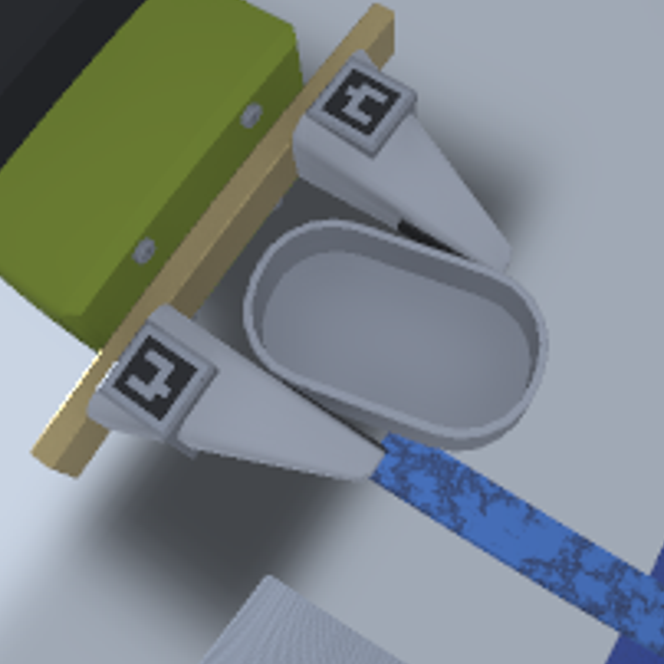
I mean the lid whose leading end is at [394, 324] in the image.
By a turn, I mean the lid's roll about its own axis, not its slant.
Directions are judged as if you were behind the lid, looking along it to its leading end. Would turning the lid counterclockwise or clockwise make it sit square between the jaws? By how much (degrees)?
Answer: 13° counterclockwise

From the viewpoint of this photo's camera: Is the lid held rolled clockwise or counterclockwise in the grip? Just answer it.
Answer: counterclockwise
